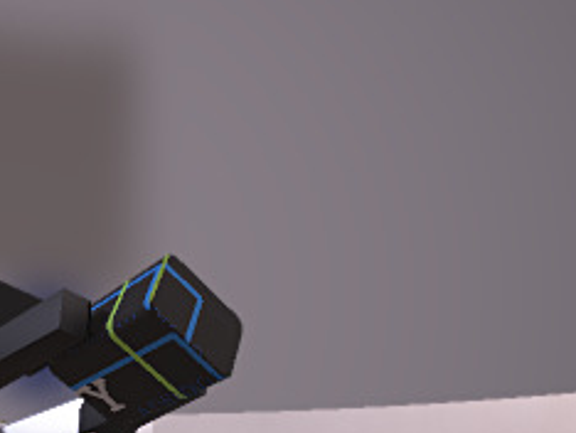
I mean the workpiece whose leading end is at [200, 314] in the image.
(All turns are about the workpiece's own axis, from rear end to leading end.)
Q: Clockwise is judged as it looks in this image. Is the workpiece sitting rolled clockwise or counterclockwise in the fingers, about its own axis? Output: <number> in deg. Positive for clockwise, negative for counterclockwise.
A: 20
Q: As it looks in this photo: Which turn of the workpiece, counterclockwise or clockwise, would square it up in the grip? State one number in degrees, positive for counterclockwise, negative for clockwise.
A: 20
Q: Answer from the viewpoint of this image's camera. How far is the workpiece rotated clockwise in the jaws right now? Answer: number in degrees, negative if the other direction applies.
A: 20
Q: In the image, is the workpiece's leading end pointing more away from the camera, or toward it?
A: toward
